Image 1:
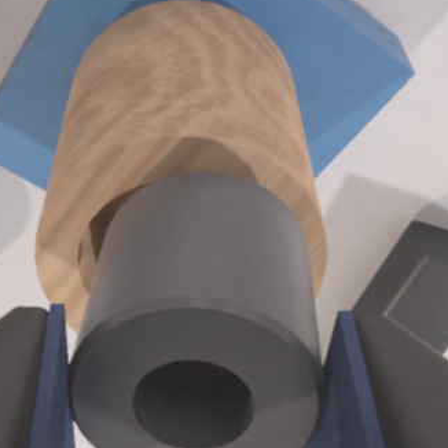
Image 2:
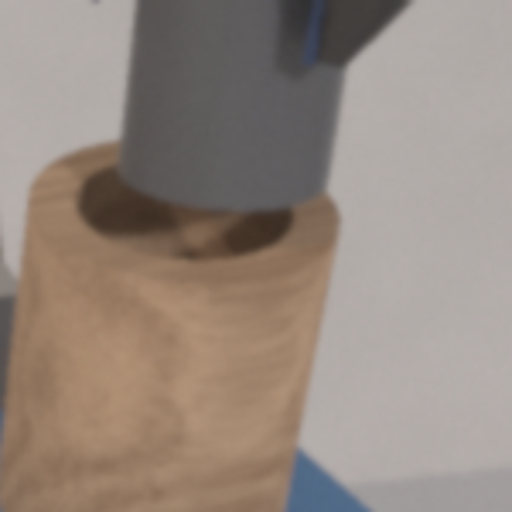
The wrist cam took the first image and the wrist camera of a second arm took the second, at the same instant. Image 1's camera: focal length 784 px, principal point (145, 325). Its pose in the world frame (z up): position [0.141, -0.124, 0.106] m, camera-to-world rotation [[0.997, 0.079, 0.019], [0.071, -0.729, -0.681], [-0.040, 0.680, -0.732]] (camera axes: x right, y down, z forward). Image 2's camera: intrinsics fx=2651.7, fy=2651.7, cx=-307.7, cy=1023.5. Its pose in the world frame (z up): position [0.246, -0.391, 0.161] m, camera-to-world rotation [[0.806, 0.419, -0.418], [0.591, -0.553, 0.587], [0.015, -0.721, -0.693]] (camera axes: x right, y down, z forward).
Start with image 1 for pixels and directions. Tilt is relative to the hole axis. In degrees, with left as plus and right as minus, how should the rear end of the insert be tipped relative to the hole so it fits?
-3°
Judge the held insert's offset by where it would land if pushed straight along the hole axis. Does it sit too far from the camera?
No.
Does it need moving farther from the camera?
Yes.
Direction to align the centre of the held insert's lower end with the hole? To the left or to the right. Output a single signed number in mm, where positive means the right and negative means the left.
-2.4
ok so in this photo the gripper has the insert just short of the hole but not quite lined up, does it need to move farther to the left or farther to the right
farther to the left
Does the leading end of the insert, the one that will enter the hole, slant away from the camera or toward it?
away
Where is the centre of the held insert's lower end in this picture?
(204, 265)
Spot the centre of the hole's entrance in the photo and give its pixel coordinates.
(179, 266)
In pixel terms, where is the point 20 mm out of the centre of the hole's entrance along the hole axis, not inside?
(177, 418)
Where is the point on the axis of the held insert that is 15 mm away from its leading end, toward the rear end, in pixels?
(196, 365)
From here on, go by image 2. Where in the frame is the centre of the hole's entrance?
(183, 207)
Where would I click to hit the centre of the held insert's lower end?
(222, 173)
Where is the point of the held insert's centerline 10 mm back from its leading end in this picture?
(237, 65)
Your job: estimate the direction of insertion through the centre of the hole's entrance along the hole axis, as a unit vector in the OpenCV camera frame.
[-0.01, 0.72, 0.69]
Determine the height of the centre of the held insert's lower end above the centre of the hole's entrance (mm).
3.0 mm
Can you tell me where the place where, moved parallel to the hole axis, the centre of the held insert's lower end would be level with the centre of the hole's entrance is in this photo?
(217, 203)
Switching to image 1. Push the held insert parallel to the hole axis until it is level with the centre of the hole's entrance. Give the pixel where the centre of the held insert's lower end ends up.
(204, 246)
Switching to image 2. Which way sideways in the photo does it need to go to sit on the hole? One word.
left
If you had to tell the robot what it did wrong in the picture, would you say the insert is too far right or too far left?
I'd say it's too far right.
